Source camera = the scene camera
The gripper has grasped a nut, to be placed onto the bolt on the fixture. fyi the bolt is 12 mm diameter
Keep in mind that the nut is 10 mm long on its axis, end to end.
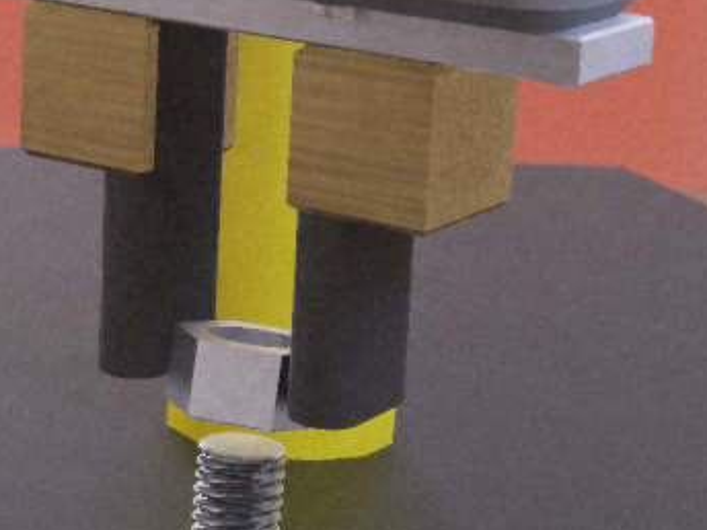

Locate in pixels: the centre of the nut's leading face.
[244, 412]
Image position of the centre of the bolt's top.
[242, 444]
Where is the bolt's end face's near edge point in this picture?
[241, 457]
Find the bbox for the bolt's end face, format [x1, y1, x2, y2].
[199, 431, 286, 457]
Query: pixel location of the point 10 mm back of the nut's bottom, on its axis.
[255, 338]
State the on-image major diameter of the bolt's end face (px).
87 px
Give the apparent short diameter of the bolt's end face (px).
25 px
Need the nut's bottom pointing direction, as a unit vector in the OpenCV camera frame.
[-0.14, 0.99, 0.08]
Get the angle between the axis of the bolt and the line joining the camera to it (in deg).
74°
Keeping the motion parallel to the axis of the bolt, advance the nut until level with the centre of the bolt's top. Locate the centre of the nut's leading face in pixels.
[242, 444]
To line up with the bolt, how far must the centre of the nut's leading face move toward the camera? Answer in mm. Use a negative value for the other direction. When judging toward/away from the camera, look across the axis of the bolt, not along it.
0.2
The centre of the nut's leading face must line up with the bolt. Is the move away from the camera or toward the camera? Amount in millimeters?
toward, 0.2 mm
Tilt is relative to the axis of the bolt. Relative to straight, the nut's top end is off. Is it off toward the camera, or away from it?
away
